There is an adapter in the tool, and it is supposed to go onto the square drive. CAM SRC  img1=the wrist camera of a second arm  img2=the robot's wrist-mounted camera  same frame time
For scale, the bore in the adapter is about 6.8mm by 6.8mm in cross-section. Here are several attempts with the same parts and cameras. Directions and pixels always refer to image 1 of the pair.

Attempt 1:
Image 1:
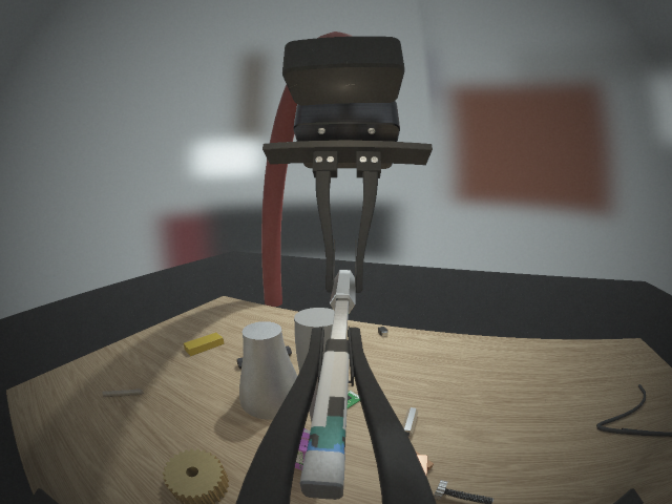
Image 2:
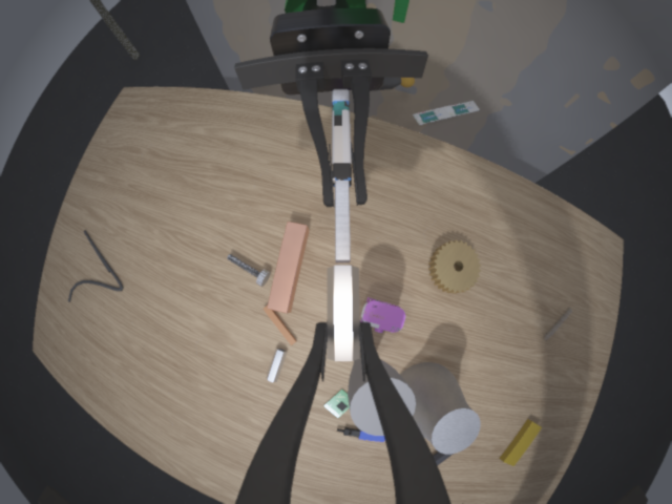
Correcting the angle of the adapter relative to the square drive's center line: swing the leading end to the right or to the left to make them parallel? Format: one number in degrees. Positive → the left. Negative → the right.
0

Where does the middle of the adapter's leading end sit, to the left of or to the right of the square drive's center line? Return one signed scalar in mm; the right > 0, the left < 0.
0

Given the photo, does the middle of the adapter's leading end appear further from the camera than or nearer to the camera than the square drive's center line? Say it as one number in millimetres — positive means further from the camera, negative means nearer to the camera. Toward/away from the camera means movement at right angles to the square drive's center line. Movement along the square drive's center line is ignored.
0

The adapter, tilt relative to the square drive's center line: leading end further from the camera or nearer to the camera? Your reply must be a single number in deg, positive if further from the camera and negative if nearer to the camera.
0
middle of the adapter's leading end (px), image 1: (342, 304)
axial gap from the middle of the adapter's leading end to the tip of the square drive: 3 mm

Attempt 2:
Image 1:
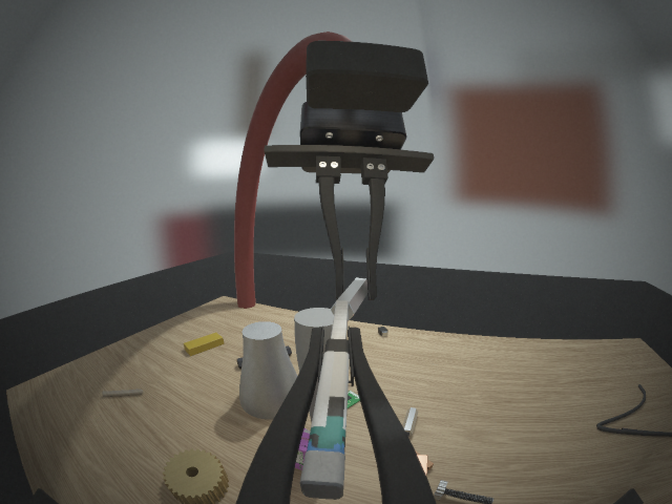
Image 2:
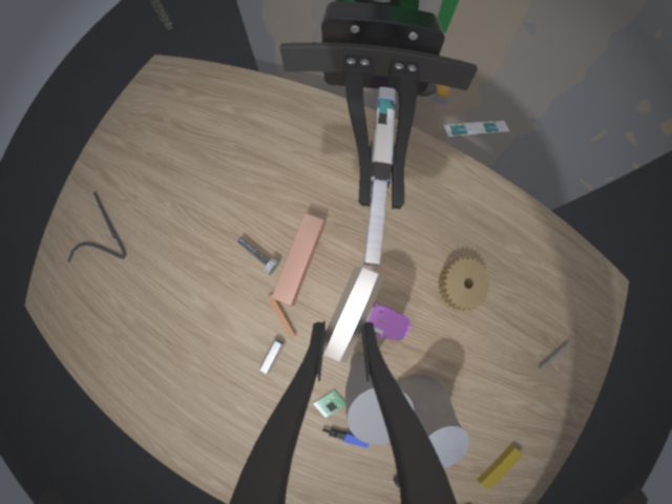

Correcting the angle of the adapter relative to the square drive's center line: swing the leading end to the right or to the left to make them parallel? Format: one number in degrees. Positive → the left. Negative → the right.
-16

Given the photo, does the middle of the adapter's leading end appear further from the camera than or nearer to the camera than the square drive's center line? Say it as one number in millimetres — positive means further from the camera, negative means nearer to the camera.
4
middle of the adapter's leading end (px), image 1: (342, 311)
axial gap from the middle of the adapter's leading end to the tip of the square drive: 3 mm

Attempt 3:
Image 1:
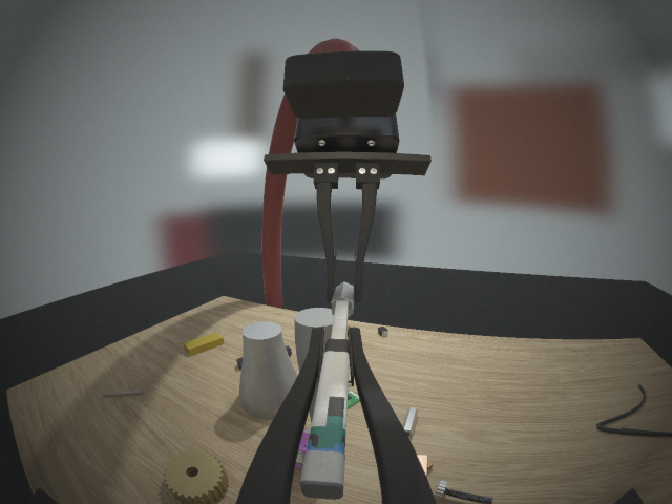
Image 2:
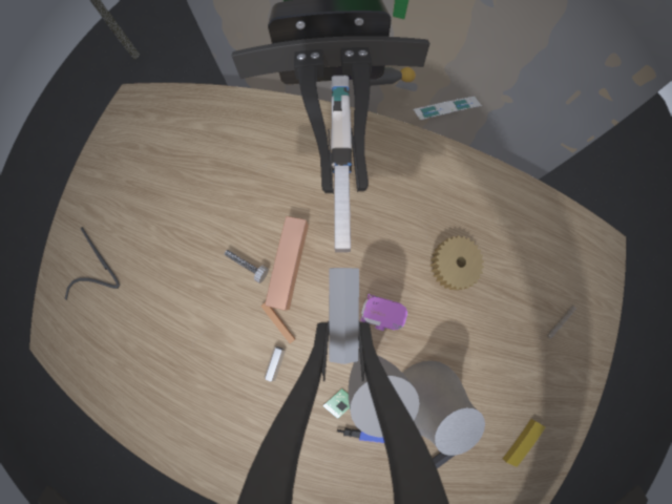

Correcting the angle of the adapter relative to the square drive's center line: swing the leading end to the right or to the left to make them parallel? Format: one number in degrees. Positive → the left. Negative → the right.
-1

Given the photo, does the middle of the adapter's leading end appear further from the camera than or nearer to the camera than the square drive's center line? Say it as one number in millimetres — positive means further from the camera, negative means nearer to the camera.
4

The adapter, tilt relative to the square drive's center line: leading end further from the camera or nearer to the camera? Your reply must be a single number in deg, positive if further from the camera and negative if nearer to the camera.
-9
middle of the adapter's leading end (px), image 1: (342, 308)
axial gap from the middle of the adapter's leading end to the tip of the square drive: 6 mm

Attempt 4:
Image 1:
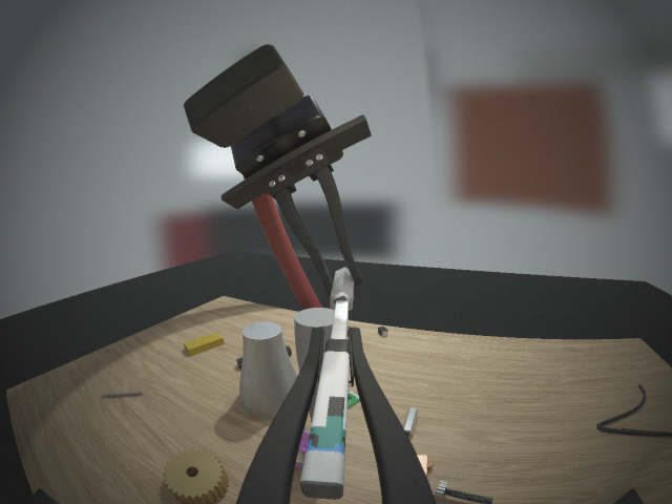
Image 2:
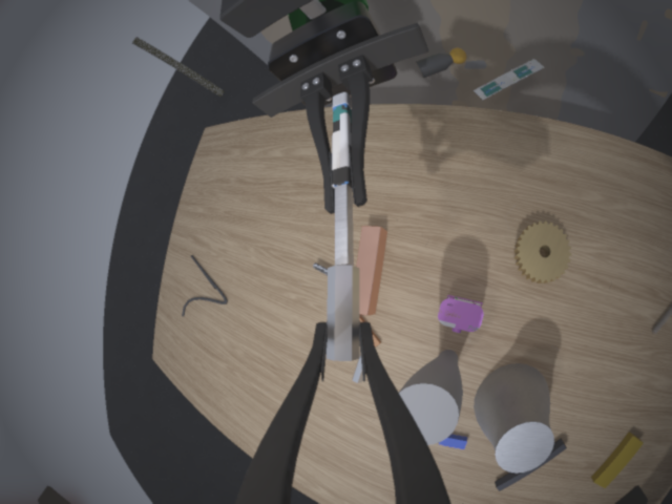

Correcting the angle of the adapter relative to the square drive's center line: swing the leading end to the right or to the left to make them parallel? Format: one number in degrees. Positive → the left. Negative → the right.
0

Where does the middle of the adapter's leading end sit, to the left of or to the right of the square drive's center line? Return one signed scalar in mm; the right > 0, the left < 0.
-1

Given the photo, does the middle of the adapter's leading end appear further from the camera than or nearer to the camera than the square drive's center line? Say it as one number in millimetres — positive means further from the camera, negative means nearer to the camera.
-1

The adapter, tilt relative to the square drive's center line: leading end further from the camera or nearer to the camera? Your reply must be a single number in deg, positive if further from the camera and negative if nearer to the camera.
0
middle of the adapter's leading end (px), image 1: (341, 302)
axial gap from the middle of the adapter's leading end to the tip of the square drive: 1 mm
